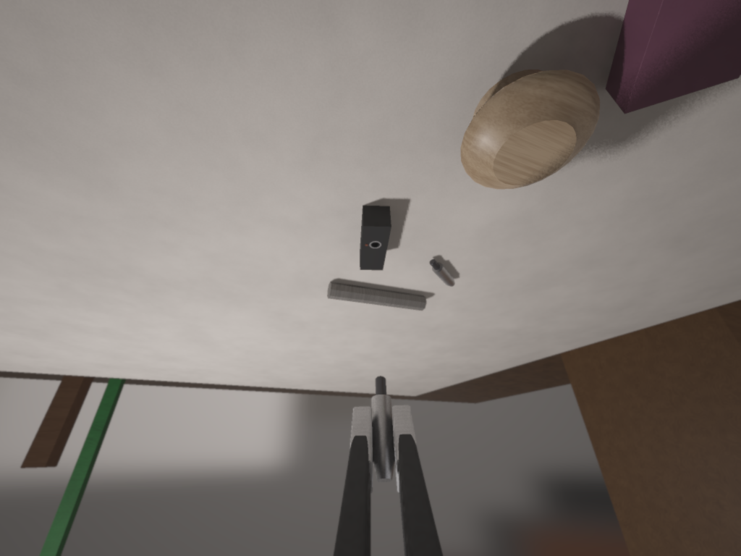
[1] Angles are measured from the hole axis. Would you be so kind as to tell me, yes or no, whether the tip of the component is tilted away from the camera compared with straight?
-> Yes
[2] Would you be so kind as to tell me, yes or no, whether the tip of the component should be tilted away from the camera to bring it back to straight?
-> No
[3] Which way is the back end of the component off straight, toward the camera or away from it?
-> Toward the camera, by 15.0°.
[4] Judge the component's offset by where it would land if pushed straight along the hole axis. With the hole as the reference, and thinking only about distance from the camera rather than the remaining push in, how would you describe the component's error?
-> Closer to the camera than the target
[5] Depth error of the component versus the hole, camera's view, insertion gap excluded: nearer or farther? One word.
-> nearer
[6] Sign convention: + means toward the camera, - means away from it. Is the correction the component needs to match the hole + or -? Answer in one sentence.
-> The correction is -.
